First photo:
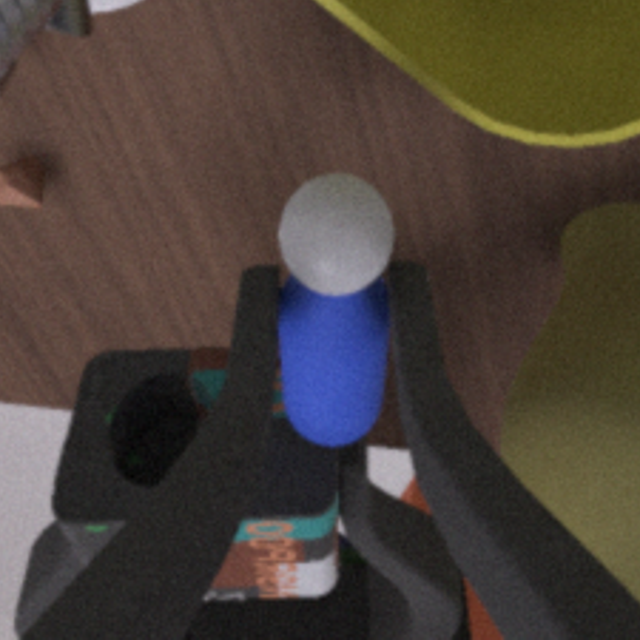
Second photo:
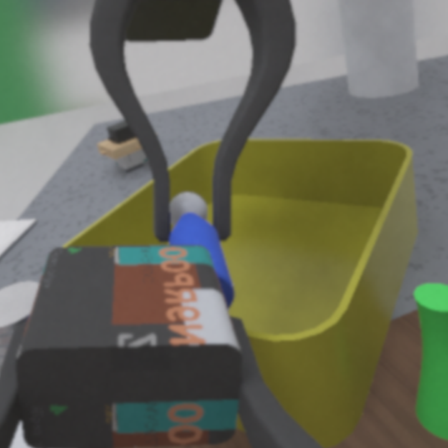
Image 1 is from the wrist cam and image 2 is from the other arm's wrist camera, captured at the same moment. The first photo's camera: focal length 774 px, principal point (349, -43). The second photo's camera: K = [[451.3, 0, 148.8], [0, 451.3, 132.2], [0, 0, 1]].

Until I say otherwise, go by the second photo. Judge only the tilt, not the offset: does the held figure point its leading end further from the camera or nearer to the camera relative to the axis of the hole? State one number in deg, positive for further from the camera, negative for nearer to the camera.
+2.3

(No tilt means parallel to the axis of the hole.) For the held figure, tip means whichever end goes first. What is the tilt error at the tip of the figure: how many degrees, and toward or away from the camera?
2.3° away from the camera

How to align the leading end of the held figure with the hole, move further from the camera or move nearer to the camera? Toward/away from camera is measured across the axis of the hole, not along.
nearer

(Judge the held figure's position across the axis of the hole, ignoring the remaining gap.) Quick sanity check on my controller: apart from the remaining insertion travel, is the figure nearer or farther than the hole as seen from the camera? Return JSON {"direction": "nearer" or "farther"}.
{"direction": "farther"}

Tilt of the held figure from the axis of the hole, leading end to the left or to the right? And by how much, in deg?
1.3° left

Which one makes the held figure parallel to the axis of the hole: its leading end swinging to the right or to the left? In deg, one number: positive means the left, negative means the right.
-1.3
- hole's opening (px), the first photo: (162, 426)
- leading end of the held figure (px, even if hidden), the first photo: (333, 392)
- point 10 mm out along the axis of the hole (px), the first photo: (152, 393)
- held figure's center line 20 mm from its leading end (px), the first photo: (334, 326)
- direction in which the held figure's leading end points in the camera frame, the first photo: [-0.02, 0.79, 0.61]
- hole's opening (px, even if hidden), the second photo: (105, 287)
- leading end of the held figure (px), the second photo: (205, 297)
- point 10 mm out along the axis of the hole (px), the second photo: (107, 264)
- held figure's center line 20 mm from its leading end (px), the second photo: (195, 250)
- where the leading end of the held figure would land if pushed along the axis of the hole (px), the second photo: (206, 298)
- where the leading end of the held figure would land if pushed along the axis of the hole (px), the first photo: (333, 393)
